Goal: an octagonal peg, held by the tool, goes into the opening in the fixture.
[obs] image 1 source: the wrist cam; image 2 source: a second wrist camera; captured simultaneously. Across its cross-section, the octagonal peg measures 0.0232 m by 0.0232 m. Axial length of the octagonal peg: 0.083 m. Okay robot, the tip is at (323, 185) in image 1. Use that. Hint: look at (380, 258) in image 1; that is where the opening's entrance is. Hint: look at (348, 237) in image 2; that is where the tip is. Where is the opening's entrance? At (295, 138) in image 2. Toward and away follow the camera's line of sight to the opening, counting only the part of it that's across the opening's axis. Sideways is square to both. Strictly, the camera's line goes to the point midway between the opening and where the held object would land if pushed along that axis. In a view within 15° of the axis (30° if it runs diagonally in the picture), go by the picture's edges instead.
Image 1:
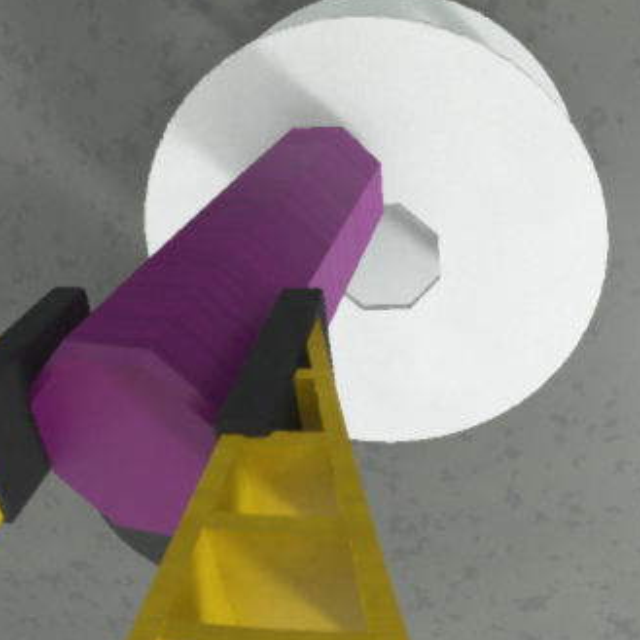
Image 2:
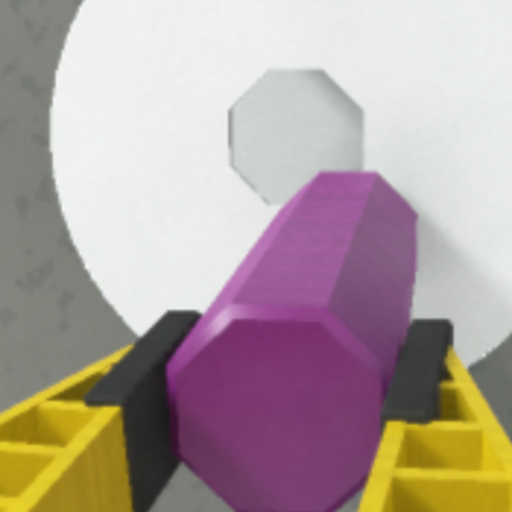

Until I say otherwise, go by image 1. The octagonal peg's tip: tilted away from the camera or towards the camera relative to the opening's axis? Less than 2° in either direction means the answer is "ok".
ok

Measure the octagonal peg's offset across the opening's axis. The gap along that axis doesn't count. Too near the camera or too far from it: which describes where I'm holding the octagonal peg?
Too near the camera.

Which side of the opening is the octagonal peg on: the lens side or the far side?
the lens side

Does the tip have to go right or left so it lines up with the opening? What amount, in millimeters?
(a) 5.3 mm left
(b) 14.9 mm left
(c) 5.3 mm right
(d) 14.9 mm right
d

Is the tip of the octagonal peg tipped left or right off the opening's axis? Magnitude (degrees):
5° right

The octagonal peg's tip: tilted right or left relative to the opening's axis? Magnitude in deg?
5° right
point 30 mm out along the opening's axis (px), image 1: (364, 339)
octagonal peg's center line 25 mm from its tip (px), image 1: (286, 234)
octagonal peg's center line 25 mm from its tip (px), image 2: (334, 275)
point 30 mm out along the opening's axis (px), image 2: (252, 157)
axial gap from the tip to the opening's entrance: 1.7 mm
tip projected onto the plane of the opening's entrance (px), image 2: (350, 236)
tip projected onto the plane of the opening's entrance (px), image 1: (325, 182)
